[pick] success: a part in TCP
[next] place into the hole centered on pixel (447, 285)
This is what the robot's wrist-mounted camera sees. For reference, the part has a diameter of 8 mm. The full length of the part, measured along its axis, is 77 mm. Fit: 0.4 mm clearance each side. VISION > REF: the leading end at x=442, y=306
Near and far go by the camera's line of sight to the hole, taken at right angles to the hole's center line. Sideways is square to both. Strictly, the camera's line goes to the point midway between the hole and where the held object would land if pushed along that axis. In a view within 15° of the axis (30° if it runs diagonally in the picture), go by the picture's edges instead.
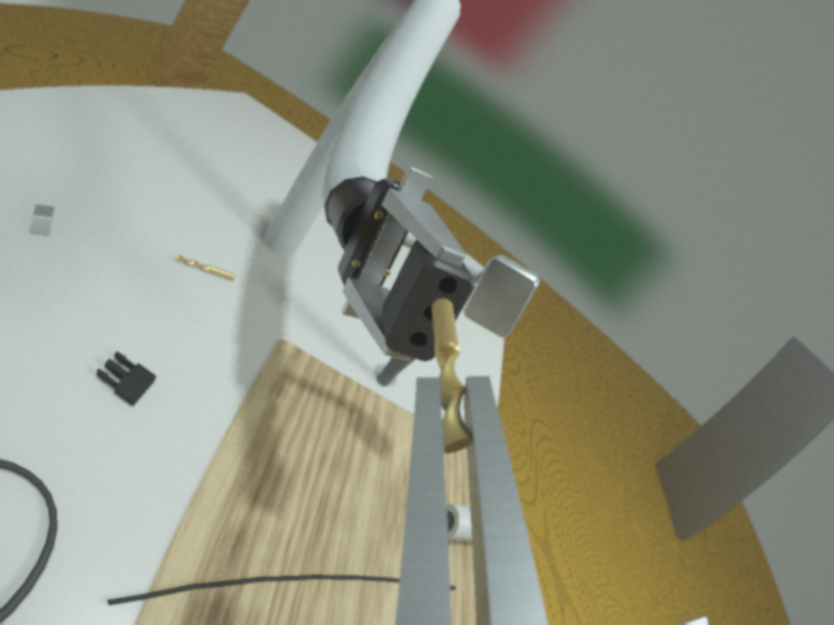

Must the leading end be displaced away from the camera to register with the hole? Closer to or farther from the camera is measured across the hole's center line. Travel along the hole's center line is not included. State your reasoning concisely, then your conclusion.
Leading end at x=442, y=306, hole at x=447, y=285
Gap along the axis ≈ 26.5 mm
Pushed straight in, it lands at x=432, y=281
Its miss has a component of 9.8 px towards the camera
Scale that way ≈ 2.03 px/mm
Offset = 9.8 / 2.03 = 4.8 mm
Final answer: yes
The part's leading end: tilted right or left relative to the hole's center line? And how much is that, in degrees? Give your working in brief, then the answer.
Leading end at x=442, y=306
50 mm back along its center line: x=450, y=382
If it were straight, that would be at x=469, y=380
The difference has a component of 17.6 px left
At about 3.43 px/mm, that's 17.6 / 3.43 = 5.1 mm
Its tail end leans asin(5.1 / 50) = 6° that way, so its leading end points right
Final answer: 6 deg right
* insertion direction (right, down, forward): [-0.11, -0.44, 0.89]
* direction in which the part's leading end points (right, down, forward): [0.00, -0.45, 0.89]
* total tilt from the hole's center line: 6 deg
